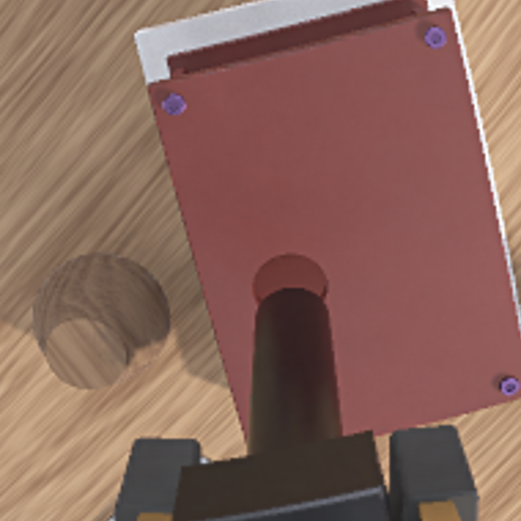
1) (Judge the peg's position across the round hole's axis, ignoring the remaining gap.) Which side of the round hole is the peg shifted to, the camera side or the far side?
The camera side, 2.6 mm.
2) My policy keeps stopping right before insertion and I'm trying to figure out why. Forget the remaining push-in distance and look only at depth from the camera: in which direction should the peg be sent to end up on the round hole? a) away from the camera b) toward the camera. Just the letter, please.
a
